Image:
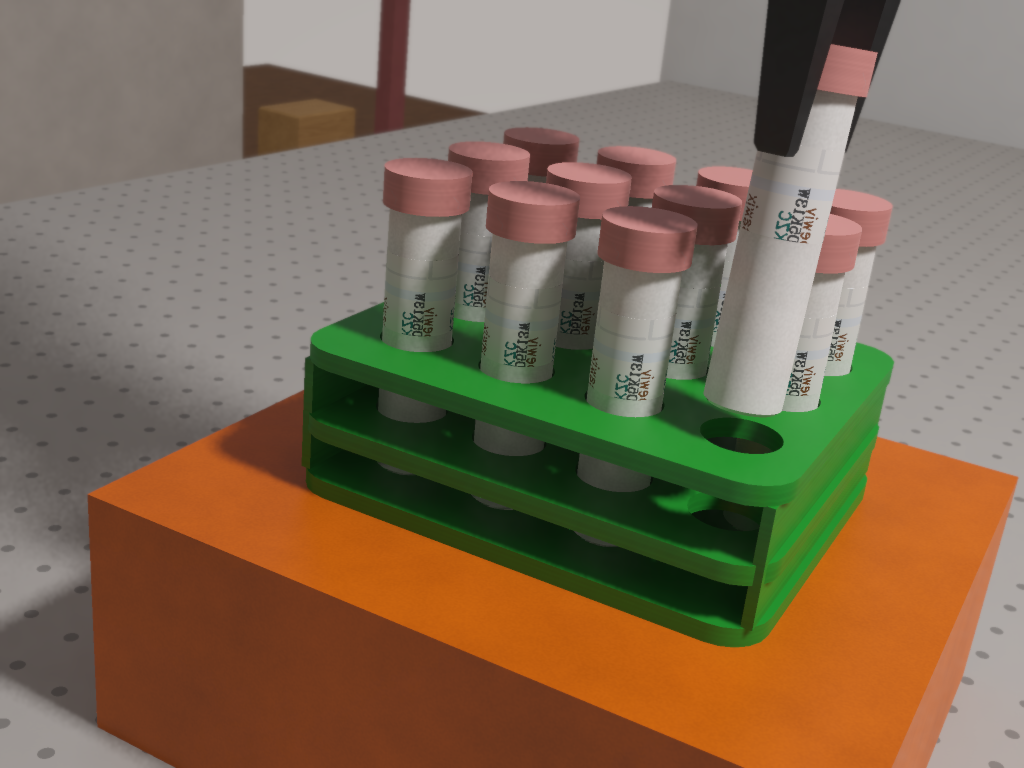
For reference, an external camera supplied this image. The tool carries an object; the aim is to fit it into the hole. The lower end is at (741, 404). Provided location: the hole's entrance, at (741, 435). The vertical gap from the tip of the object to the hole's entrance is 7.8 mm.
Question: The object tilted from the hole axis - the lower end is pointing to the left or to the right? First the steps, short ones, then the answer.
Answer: Lower end at (741, 404)
50 mm back along its center line: (787, 205)
If it were straight, that would be at (777, 208)
The difference has a component of 10.2 px to the right
At about 4.36 px/mm, that's 10.2 / 4.36 = 2.3 mm
Its upper end leans asin(2.3 / 50) = 3° that way, so its lower end points to the left
So: left

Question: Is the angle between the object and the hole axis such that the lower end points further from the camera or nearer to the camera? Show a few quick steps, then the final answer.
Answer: If it were straight, the object would be seen about 68° from end-on
It's seen about 75° from end-on
Its upper end leans 75 - 68 = 7° further from the camera, so its lower end points nearer to the camera
So: nearer
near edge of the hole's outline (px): (738, 452)
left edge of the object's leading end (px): (706, 397)
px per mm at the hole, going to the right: 4.1
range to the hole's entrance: 31.8 cm
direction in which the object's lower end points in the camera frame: [-0.17, 0.94, 0.29]
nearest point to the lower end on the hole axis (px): (746, 406)
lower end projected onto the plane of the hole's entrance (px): (736, 433)
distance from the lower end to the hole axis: 1.4 mm
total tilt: 7°
